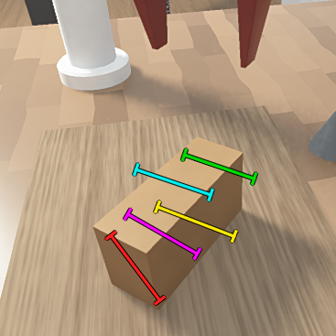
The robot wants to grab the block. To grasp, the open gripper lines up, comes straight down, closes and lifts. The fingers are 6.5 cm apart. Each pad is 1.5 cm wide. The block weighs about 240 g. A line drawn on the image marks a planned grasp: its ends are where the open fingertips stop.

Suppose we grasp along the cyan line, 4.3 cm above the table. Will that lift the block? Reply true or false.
false
